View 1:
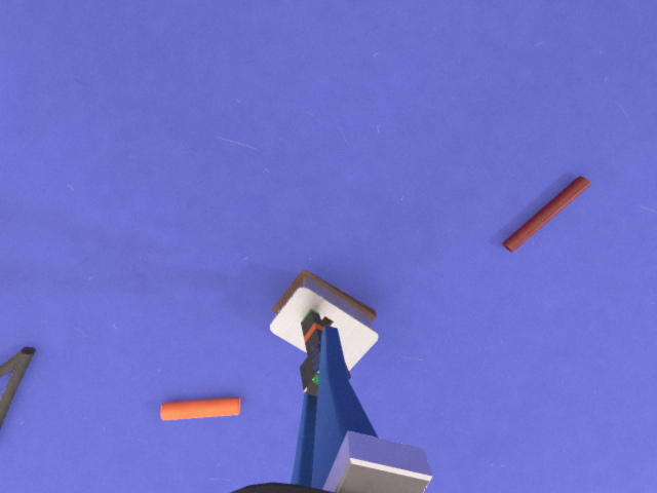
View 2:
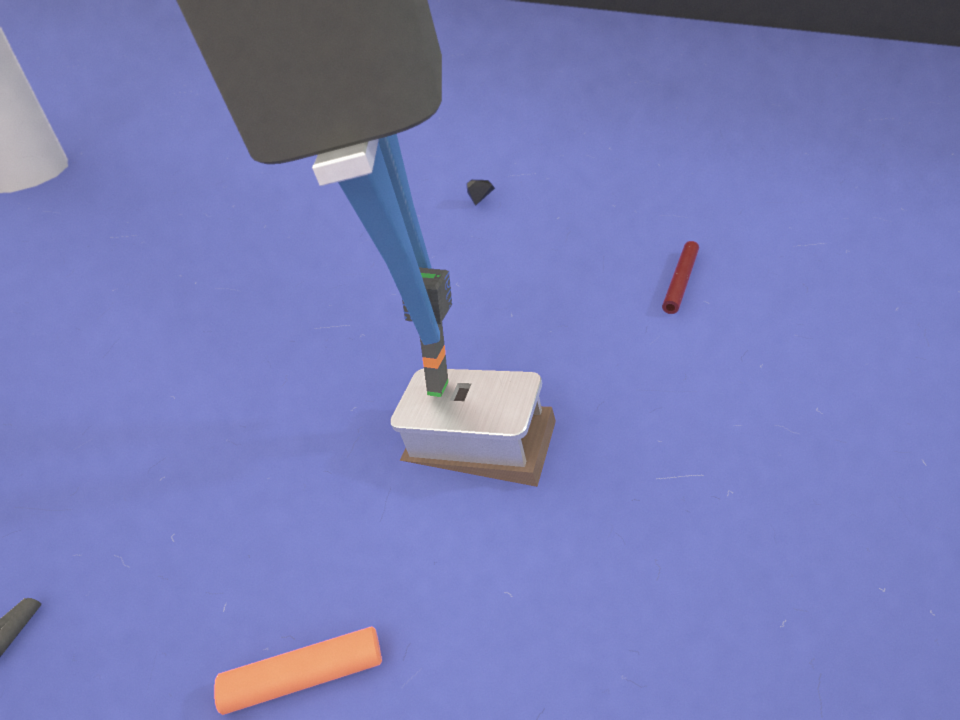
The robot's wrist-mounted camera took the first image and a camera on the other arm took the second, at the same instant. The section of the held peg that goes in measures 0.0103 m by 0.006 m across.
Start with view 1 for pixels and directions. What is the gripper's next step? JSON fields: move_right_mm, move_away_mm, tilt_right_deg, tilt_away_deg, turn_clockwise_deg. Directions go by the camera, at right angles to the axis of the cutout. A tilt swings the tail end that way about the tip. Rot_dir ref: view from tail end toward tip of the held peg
{"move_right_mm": 8.2, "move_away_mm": 5.7, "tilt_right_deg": -10, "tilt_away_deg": 1, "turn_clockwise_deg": 2}
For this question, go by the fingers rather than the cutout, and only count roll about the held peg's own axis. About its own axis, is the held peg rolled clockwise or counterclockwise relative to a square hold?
clockwise
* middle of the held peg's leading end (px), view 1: [309, 318]
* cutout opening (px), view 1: [324, 325]
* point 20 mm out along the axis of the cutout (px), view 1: [324, 347]
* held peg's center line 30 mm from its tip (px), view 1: [318, 350]
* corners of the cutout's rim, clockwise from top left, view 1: [325, 316], [334, 321], [323, 334], [314, 329]
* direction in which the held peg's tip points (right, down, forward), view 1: [-0.20, -0.31, 0.93]
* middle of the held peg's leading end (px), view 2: [438, 388]
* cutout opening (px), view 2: [460, 391]
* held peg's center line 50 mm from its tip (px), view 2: [425, 284]
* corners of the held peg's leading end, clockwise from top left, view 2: [435, 380], [448, 382], [441, 397], [427, 395]
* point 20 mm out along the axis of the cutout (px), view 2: [449, 355]
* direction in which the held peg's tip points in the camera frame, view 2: [0.06, 0.81, 0.58]
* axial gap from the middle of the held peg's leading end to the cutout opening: 1.3 mm
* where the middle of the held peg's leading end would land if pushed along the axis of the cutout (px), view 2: [438, 390]
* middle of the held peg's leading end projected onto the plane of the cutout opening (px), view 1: [309, 316]
